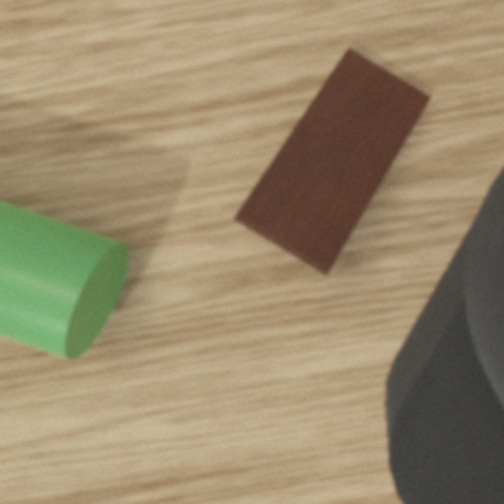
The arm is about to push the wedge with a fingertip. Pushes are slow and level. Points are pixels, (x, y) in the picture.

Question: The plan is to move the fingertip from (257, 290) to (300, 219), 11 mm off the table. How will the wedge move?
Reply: It slides along with almost no turn.
